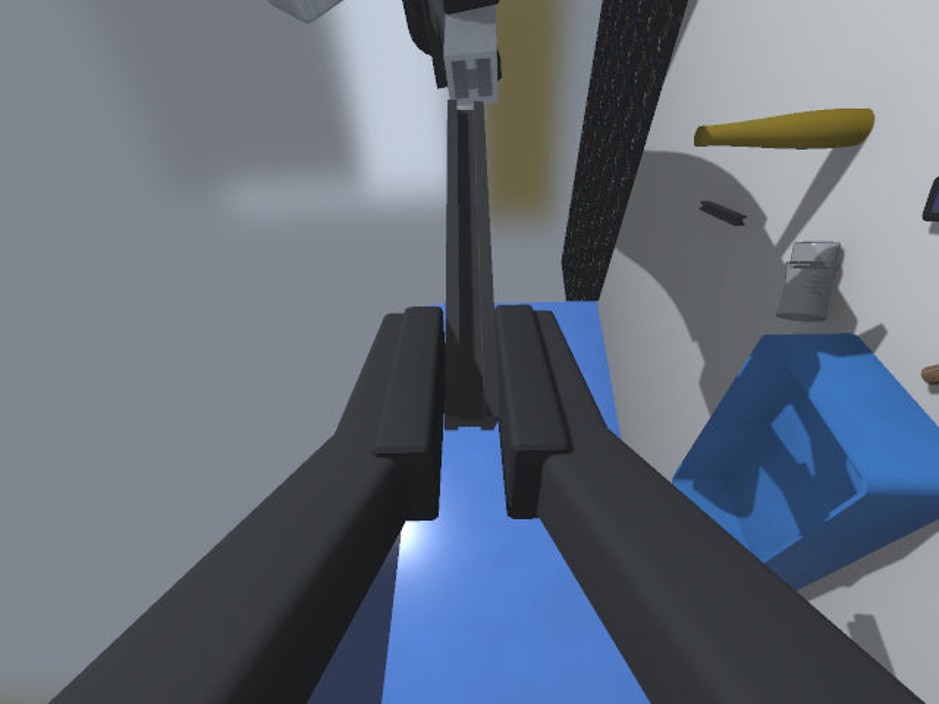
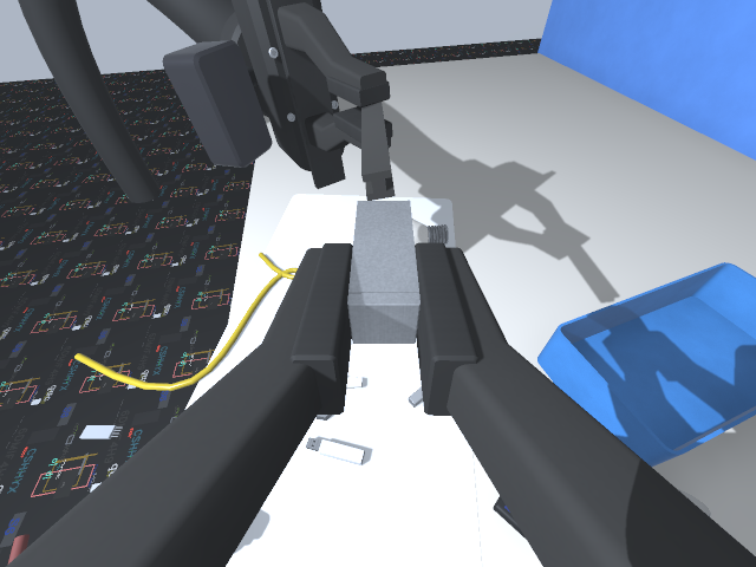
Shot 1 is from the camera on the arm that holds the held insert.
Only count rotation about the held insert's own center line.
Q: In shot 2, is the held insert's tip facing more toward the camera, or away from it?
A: toward
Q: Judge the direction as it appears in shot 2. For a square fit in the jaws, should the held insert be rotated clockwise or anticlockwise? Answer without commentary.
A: clockwise
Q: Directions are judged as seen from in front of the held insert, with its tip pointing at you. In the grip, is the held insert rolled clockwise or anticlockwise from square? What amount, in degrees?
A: anticlockwise, 4 degrees
